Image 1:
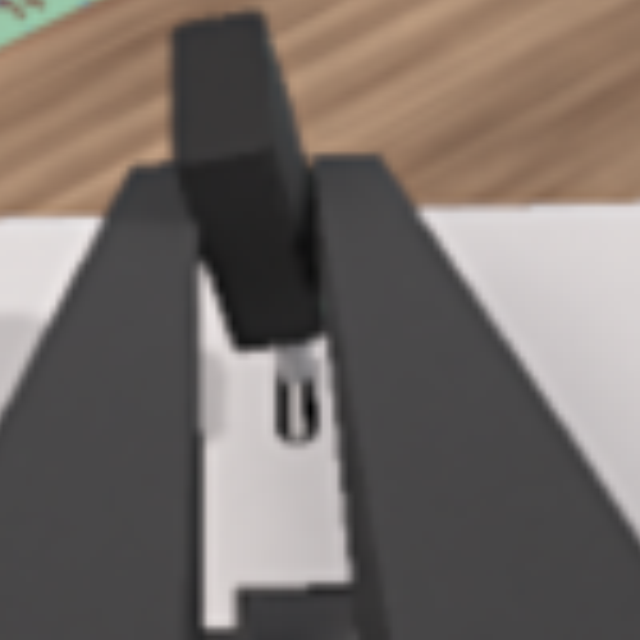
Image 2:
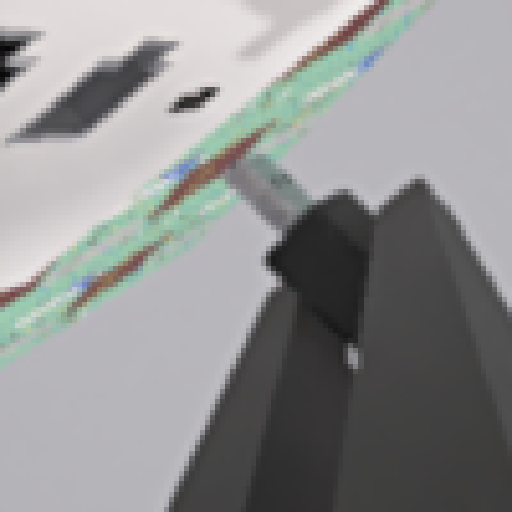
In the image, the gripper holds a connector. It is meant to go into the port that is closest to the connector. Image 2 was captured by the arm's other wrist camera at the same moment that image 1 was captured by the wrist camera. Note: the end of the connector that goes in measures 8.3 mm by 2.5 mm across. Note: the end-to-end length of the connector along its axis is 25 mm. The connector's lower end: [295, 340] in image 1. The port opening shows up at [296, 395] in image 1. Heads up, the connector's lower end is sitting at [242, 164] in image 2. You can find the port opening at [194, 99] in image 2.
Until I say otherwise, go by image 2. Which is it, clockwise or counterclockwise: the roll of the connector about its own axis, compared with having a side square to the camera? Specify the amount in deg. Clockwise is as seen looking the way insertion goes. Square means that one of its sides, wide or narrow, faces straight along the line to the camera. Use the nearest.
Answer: Counterclockwise, 14°

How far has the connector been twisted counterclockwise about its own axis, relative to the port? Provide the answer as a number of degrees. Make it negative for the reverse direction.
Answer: 2

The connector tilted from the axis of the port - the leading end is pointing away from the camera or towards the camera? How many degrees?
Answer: Away, 1°

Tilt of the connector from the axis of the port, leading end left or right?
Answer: Left

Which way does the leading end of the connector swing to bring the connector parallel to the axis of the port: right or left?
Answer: Right
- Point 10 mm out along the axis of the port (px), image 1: [295, 308]
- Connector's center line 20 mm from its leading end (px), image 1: [236, 139]
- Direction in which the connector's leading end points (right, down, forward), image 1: [0.23, 0.71, 0.67]
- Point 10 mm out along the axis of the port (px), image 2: [266, 196]
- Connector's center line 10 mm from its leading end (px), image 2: [331, 247]
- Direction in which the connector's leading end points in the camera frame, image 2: [-0.73, -0.68, 0.11]
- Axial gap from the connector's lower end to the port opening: 6.7 mm
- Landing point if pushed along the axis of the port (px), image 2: [193, 99]
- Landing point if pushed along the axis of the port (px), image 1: [296, 398]

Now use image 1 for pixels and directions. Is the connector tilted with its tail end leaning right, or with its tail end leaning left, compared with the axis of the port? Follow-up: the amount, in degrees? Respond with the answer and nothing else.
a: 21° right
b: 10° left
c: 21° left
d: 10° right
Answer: b

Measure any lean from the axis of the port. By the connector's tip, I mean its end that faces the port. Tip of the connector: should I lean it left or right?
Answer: Left.
